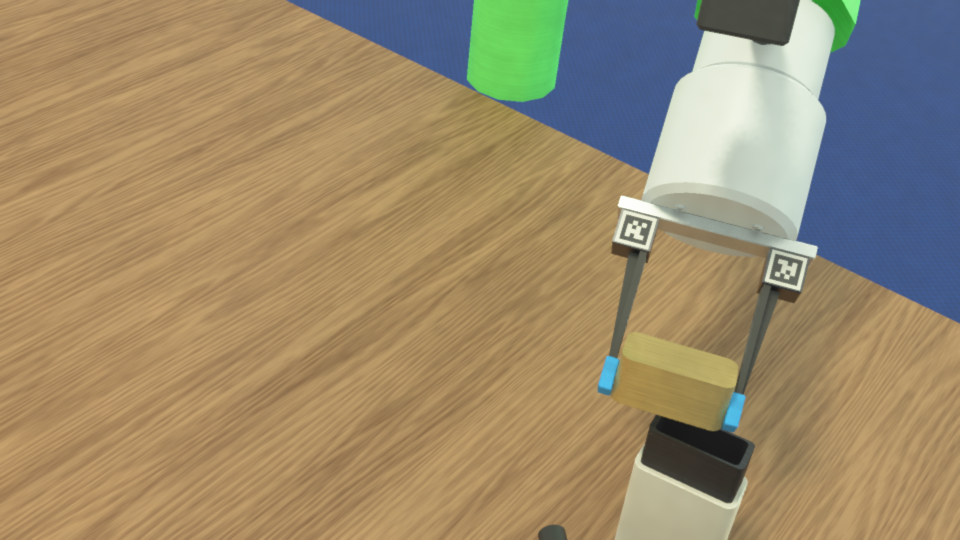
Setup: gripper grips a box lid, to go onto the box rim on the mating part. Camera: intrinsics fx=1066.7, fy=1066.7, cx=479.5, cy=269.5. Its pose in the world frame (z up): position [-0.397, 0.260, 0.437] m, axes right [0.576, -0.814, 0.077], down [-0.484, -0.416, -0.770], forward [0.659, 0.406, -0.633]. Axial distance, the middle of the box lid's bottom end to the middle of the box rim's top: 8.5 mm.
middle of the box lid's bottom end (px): [667, 402]
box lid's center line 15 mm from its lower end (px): [675, 373]
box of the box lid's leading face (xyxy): [608, 372, 724, 434]
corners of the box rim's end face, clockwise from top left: [663, 402], [756, 443], [743, 471], [647, 428]
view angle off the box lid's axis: 55.8 deg
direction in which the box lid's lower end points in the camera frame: [-0.16, 0.85, 0.50]
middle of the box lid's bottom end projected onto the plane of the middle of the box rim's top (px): [663, 415]
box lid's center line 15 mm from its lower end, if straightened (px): [673, 377]
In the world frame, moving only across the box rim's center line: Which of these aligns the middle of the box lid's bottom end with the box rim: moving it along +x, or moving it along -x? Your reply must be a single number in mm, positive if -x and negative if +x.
0
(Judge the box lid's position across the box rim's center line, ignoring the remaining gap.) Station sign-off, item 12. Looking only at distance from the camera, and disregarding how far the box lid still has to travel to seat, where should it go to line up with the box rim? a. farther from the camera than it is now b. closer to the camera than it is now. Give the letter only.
b
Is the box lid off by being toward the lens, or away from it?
Away from the lens, 5 mm.
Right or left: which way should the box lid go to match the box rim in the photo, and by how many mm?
Right, 18 mm
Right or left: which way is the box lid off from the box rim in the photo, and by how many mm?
Left, 18 mm
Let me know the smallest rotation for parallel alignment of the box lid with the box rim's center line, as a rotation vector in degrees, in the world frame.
[1, -10, 0]
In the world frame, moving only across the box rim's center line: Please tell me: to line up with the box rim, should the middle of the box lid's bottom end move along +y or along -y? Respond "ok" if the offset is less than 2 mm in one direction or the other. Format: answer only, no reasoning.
-y
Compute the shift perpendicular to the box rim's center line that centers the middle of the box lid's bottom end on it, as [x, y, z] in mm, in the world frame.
[0.1, -18.5, 0.0]
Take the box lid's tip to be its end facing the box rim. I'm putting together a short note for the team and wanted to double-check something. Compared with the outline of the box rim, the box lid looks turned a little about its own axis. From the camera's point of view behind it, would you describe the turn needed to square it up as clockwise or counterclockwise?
Clockwise
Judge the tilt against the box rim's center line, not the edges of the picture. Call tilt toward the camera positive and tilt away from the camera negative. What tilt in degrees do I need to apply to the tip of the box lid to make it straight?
-10.2°
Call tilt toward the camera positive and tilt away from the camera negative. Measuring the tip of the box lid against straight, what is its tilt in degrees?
+10.2°
